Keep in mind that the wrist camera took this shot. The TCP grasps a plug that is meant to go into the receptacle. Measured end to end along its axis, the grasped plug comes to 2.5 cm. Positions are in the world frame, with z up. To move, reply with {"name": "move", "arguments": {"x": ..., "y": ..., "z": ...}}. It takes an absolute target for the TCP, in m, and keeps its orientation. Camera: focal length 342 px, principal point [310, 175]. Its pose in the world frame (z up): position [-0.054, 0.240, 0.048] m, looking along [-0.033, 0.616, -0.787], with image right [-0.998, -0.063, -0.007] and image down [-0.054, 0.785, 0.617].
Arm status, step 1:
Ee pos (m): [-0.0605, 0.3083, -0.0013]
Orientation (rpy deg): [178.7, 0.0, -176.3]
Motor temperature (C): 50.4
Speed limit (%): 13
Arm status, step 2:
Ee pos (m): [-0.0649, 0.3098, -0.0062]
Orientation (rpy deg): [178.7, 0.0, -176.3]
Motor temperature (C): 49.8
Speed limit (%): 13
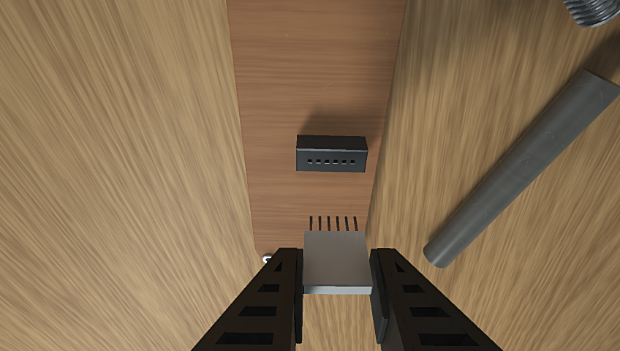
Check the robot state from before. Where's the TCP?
[-0.0649, 0.3098, -0.0062]
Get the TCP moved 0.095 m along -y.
{"name": "move", "arguments": {"x": -0.0649, "y": 0.2148, "z": -0.0062}}
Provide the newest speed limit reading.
13%
